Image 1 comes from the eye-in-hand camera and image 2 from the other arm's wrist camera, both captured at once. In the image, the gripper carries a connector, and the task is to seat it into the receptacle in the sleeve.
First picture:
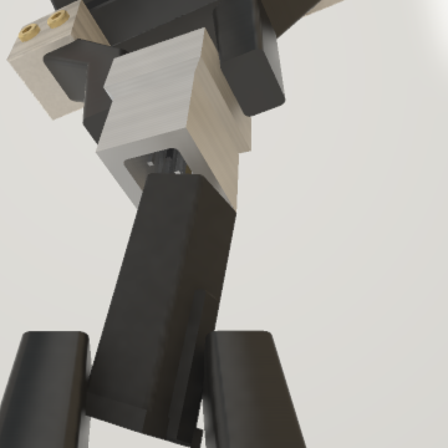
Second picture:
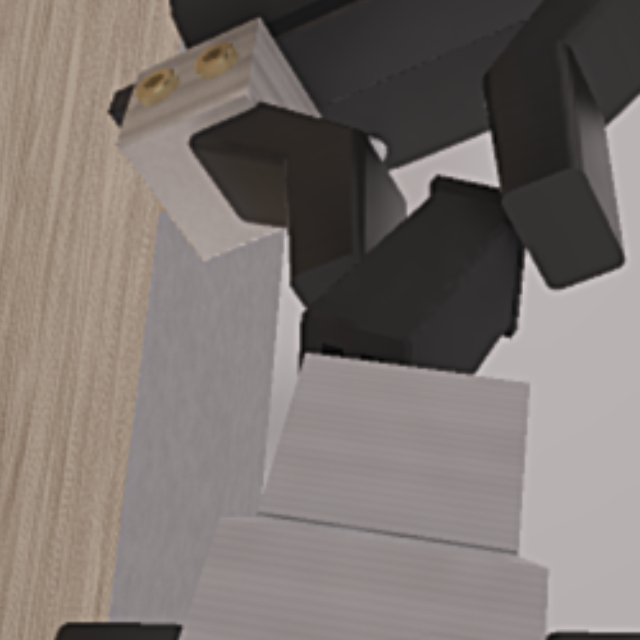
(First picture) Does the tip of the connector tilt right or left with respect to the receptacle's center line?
right
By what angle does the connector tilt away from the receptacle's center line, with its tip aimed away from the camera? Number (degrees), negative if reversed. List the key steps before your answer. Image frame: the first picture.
If it were straight, the connector would be seen about 49° from end-on
It's seen about 69° from end-on
Its rear end leans 69 - 49 = 20° farther from the camera, so its tip points closer to the camera
Answer: -20
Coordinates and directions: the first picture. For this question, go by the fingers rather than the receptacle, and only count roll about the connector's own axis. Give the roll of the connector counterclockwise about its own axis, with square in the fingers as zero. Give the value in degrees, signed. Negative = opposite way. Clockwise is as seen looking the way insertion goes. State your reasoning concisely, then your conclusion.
Across its tip, its midline runs from [166, 191] to [222, 194]
Square in the fingers, that would run from [162, 185] to [224, 200]
So it's rolled about 30° counterclockwise
Answer: 30
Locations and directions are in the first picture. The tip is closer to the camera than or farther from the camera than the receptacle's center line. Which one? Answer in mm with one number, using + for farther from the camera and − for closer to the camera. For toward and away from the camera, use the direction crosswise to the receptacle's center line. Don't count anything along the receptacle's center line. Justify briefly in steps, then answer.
The first picture: tip at [193, 192], receptacle at [167, 183]
The second picture: tip at [349, 399], receptacle at [411, 462]
Let g be the gap along the axis, d the offset away from the first picture's camera, and s the offset to the right in the first picture
s ≈ 3.8 mm
In the first picture it looks 0.6 mm out along the axis: 0.75 g + 0.67 d - 0.02 s = 0.6
In the second picture it looks 3.3 mm out along the axis: 0.77 g - 0.52 d - 0.37 s = 3.3
Solving: g = 3.9 mm, d = -3.3 mm
Answer: -3.3
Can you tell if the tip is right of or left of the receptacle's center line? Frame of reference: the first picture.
right
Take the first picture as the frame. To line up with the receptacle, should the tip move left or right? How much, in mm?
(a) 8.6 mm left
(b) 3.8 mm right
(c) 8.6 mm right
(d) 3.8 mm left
d
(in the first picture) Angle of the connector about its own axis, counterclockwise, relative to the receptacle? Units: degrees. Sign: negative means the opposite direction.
-2
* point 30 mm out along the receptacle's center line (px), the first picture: [127, 404]
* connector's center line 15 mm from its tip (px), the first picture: [166, 308]
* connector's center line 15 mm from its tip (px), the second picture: [427, 310]
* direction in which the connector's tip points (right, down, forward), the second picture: [-0.40, 0.25, -0.88]
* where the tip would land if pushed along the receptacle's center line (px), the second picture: [338, 443]
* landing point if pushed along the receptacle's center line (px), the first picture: [196, 171]
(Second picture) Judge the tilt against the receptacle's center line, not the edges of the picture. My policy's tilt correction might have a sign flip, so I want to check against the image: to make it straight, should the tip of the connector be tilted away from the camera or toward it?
The tip should be tilted away from the camera.
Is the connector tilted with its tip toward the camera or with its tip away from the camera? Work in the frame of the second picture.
It's tilted 13° with its tip toward the camera.
